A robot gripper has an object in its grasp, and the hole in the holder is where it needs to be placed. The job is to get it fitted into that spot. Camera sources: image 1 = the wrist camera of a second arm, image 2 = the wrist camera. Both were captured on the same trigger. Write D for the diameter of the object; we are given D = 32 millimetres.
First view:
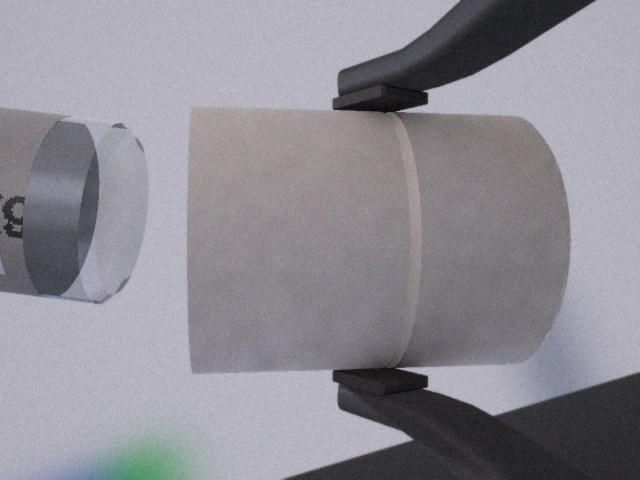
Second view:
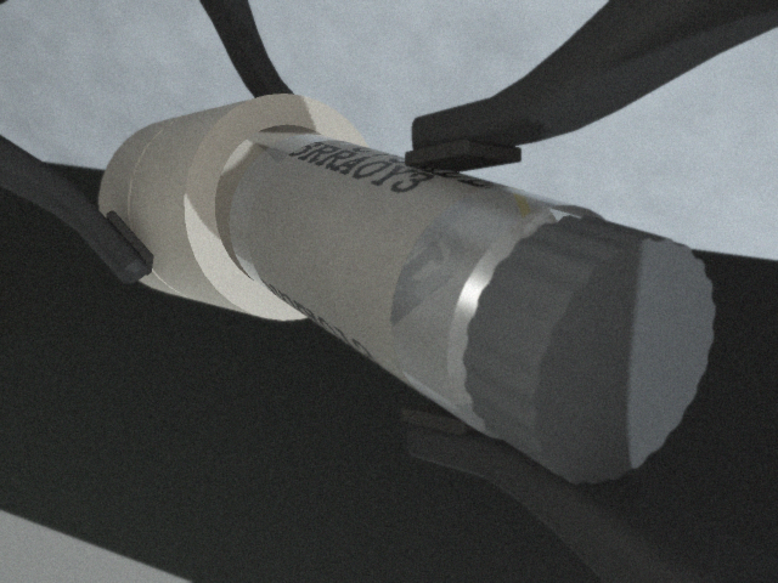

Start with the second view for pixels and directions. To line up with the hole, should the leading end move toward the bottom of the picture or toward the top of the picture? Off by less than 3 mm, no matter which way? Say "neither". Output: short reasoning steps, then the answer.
Leading end at (301, 214), hole at (292, 208)
Gap along the axis ≈ 11.9 mm
Pushed straight in, it lands at (274, 214)
Its miss has a component of 5.9 px toward the bottom of the picture
Scale that way ≈ 4.77 px/mm
Offset = 5.9 / 4.77 = 1.2 mm
=> neither

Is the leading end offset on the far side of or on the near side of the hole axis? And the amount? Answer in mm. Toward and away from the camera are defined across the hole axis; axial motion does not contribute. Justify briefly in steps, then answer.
The second view: leading end at (301, 214), hole at (292, 208)
The first view: leading end at (125, 215), hole at (193, 240)
Let g be the gap along the axis, d the offset away from the second view's camera, and s the offset downward in the second view
s ≈ 1.2 mm
In the second view it looks 1.8 mm out along the axis: 0.48 g + 0.88 d - 0.01 s = 1.8
In the first view it looks 11.9 mm out along the axis: 1.0 g - 0.02 d - 0.03 s = 11.9
Solving: g = 11.8 mm, d = -4.4 mm
=> near side, 4.4 mm

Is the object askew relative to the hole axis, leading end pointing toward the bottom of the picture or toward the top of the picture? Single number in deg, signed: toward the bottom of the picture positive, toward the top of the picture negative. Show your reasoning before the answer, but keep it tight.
Leading end at (301, 214)
50 mm back along its center line: (458, 286)
If it were straight, that would be at (469, 218)
The difference has a component of 68.1 px toward the bottom of the picture
At about 6.81 px/mm, that's 68.1 / 6.81 = 10.0 mm
Its back end leans asin(10.0 / 50) = 12° that way, so its leading end points toward the top of the picture
=> -12

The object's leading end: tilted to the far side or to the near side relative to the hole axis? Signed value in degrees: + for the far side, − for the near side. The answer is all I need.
1

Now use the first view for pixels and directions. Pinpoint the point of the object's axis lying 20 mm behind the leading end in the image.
(13, 201)

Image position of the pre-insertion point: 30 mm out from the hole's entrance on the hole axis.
(19, 240)

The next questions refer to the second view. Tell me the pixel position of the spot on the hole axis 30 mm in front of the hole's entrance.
(372, 209)

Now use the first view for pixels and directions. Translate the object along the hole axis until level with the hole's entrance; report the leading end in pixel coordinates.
(193, 215)

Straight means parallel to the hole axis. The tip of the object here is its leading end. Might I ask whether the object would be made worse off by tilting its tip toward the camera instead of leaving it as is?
Yes

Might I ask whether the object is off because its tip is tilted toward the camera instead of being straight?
Yes
